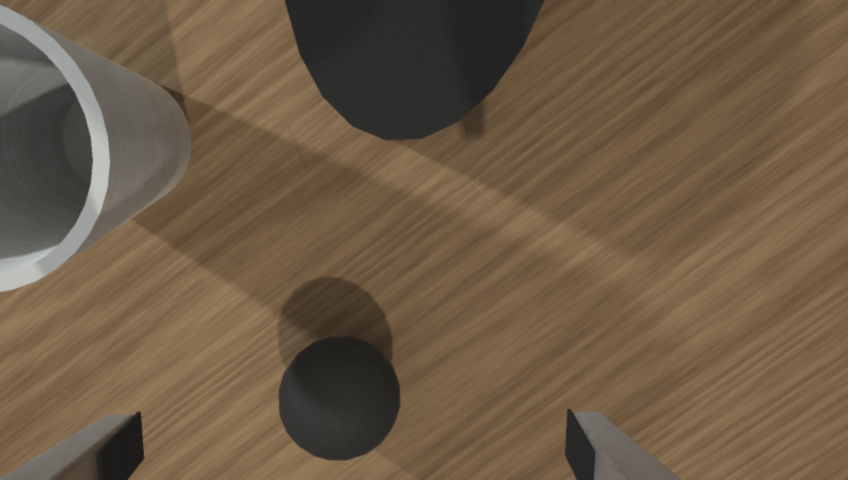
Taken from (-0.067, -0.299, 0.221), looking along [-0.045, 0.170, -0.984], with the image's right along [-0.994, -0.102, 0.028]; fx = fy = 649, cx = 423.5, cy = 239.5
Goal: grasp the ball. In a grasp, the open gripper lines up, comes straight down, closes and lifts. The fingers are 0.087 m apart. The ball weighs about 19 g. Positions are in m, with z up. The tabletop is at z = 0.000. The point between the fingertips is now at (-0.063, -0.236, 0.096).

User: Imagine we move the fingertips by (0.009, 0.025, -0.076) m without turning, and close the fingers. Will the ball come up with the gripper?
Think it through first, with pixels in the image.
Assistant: Open fingertips: (204, 395) and (471, 394)
Their height above the table: 0.019 m
Way in: clear.
The fingers overlap it by 0.020 m from their tips.
Width at the pads: 0.039 m
Once gripped, the pads press on it head-on.
Weight: about 19 g
Center of mass: (340, 397), 0.001 m horizontally from the middle of where it's gripped
The pads can hold that.
Answer: Yes.
